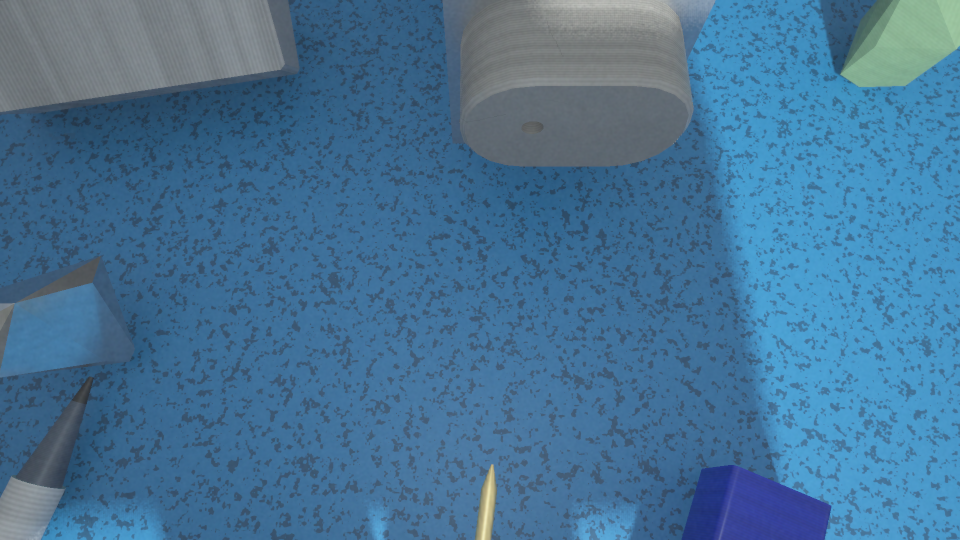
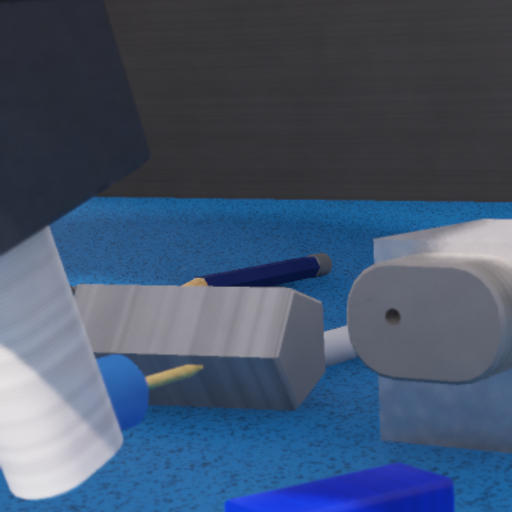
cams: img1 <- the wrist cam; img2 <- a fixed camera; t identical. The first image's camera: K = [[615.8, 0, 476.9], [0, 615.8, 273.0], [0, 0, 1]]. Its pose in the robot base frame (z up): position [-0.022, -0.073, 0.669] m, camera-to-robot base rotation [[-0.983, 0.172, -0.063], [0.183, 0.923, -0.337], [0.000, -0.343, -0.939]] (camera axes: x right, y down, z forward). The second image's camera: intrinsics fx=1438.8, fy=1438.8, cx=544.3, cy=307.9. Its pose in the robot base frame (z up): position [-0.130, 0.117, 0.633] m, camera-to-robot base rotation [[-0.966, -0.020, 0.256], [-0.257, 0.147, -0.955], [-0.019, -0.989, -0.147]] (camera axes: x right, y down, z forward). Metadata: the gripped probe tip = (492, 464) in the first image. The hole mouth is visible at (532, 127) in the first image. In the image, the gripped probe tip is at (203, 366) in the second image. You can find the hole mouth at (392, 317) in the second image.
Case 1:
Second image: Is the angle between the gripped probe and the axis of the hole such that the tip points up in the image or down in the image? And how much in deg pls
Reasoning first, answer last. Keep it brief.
Tip at (203, 366)
10 mm back along its center line: (152, 381)
If it were straight, that would be at (158, 378)
The difference has a component of 1.2 px down in the image
At about 6.91 px/mm, that's 1.2 / 6.91 = 0.2 mm
Its tail end leans asin(0.2 / 10) = 1° that way, so its tip points up in the image
Final answer: Up, 1°

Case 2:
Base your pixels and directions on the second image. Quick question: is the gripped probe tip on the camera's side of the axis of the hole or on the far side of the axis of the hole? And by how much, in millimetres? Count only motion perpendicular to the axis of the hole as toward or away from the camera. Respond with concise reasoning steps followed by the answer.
The second image: tip at (203, 366), hole at (392, 317)
The first image: tip at (492, 464), hole at (532, 127)
Let g be the gap along the axis, d the offset away from the second image's camera, and s the offset downward in the second image
s ≈ -0.5 mm
In the second image it looks 29.4 mm out along the axis: 0.54 g + 0.84 d = 29.4
In the first image it looks 37.9 mm out along the axis: 0.84 g + 0.1 d + 0.54 s = 37.9
Solving: g = 44.7 mm, d = 6.3 mm
Final answer: Far side, 6.3 mm

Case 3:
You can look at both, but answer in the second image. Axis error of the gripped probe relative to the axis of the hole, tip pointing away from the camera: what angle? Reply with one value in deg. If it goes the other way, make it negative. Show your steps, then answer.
If it were straight, the gripped probe would be seen about 40° from end-on
It's seen about 49° from end-on
Its tail end leans 49 - 40 = 9° away from the camera, so its tip points towards the camera
Final answer: -9
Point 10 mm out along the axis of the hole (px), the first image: (534, 191)
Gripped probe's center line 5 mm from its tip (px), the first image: (486, 509)
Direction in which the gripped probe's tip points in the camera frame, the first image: [0.13, -0.95, 0.29]
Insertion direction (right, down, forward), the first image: [0.00, -0.94, 0.34]
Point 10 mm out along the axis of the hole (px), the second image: (362, 325)
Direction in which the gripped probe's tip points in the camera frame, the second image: [0.55, -0.19, 0.82]
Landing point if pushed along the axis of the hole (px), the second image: (364, 322)
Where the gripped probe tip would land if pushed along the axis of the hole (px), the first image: (489, 132)
